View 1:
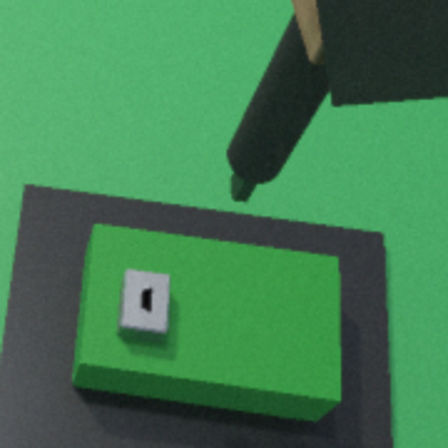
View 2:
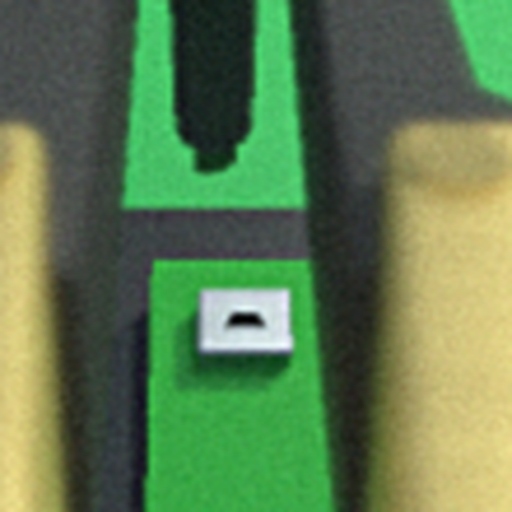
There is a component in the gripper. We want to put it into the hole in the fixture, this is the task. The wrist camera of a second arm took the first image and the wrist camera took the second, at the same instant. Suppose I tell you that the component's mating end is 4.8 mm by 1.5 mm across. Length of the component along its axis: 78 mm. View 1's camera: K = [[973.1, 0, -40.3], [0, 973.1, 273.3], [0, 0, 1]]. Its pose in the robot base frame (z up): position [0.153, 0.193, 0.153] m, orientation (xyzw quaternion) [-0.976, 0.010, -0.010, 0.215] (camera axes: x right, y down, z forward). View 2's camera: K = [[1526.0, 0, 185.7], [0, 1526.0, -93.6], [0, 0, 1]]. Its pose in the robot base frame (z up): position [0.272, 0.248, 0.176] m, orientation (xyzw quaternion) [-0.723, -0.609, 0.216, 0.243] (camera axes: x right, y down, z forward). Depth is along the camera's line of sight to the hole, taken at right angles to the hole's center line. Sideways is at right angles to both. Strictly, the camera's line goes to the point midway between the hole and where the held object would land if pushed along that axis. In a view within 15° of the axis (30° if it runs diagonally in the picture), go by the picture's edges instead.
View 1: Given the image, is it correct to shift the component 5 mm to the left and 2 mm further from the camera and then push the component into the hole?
No. Turn the component 14.4° clockwise, as seen from its top. Then make that move, and guide it straight in.
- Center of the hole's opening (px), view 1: (146, 299)
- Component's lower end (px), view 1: (233, 196)
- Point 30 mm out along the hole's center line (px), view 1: (181, 226)
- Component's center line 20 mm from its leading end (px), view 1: (276, 117)
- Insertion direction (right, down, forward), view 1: [-0.01, 0.42, 0.91]
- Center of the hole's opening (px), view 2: (245, 320)
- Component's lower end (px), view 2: (214, 171)
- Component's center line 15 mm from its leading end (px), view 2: (213, 97)
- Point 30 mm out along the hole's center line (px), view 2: (249, 216)
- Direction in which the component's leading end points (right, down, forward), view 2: [0.02, 0.62, 0.79]
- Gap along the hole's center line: 48 mm
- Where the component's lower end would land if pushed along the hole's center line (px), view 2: (214, 347)
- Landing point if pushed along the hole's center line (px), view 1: (164, 321)
